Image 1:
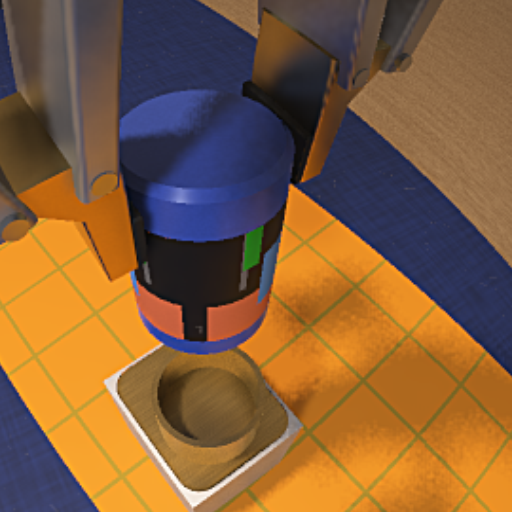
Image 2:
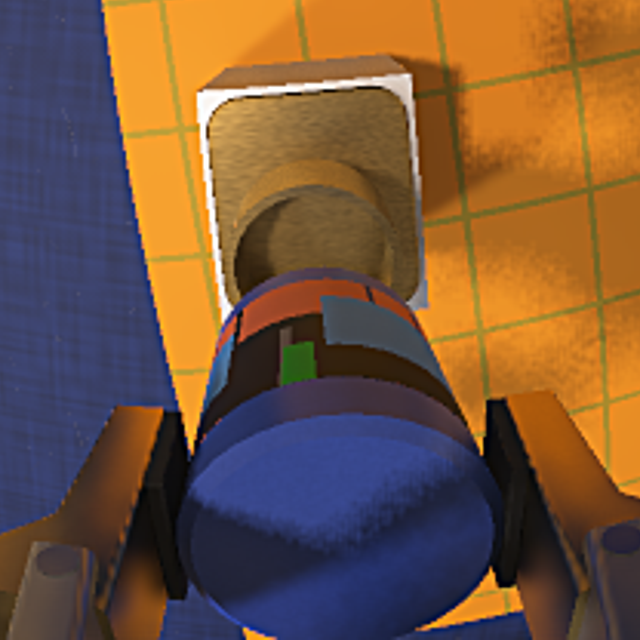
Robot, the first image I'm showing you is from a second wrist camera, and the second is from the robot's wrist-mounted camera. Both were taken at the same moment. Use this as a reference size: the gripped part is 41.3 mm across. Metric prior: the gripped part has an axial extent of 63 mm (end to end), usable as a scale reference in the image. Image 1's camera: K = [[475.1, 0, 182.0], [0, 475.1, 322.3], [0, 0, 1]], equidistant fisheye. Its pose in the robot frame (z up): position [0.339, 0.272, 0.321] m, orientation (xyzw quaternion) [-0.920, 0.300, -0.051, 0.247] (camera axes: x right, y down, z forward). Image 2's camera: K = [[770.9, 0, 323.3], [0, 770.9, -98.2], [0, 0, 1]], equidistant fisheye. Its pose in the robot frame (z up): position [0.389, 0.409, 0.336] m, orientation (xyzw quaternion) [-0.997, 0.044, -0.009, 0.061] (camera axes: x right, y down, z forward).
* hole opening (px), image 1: (208, 391)
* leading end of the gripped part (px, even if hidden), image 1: (202, 299)
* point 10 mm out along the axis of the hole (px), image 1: (208, 383)
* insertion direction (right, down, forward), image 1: [0.05, 0.49, 0.87]
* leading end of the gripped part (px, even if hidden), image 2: (321, 358)
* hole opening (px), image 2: (313, 269)
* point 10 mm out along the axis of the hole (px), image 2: (313, 281)
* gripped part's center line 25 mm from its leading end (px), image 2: (327, 417)
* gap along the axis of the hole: 67.5 mm
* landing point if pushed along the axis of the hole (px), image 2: (319, 252)
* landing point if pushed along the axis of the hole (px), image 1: (205, 380)

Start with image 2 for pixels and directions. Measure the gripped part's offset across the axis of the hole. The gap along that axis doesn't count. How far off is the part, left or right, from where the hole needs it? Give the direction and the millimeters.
1.5 mm right

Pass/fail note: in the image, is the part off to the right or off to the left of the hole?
Off to the right

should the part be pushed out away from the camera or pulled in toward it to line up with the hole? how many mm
pushed out away from the camera, 5.2 mm

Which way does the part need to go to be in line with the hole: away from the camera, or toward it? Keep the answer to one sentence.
It needs to go away from the camera.

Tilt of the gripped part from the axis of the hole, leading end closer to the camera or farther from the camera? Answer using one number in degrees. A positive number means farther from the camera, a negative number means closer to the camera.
+2

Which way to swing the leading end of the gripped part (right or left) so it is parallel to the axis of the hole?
right

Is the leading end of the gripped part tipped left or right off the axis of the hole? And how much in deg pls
2° left

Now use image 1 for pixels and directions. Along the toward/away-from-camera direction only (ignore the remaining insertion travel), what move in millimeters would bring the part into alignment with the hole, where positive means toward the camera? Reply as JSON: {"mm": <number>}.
{"mm": 5.3}

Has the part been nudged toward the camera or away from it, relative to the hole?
Away from it
